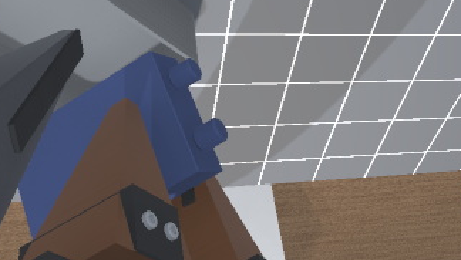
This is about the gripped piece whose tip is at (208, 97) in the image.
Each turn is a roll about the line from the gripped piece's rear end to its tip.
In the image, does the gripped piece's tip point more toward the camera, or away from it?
Toward
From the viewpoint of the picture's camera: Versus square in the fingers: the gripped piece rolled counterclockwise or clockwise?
Counterclockwise
